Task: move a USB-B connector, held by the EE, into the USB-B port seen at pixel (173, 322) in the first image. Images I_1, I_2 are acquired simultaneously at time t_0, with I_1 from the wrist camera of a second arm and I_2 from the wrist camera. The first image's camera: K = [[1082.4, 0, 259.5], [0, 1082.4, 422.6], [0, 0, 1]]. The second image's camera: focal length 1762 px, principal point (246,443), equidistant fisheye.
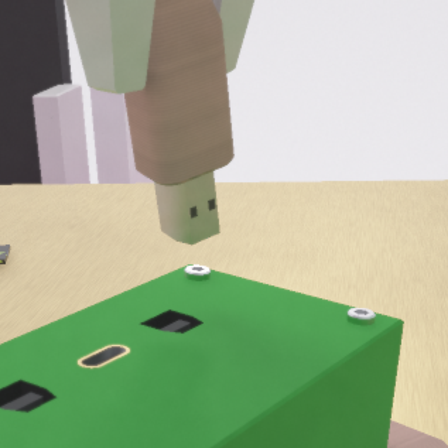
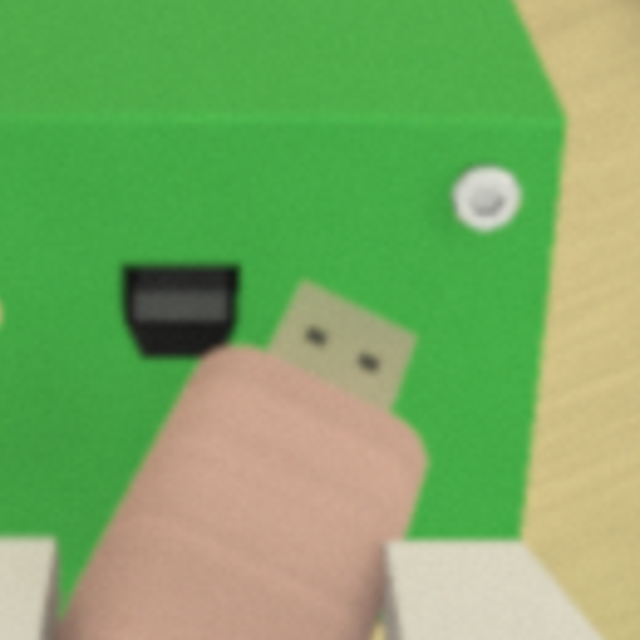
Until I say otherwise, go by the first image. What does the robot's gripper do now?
Swing the USB-B connector's rear end 8° right and 13° away from the camera, pivoting on its tip. Turn it 22° counterclockwise, as seen from its rear end. Move the USB-B connector 2.6 mm left and 10.7 mm towards the camera. Then slide it straight in.
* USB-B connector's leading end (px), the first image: (193,231)
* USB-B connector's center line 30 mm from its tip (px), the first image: (171,51)
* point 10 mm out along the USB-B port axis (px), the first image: (175,262)
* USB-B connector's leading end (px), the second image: (338,349)
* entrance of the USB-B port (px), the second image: (180,311)
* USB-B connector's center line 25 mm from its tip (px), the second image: (239,578)
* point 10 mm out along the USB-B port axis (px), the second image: (177,384)
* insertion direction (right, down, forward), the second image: [-0.01, -0.55, 0.84]
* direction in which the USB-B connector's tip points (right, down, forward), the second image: [0.25, -0.53, 0.81]
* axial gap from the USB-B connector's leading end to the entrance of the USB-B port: 11.8 mm
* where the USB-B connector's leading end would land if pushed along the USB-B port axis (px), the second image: (328,265)
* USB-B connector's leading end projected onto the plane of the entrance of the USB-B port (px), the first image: (190,299)
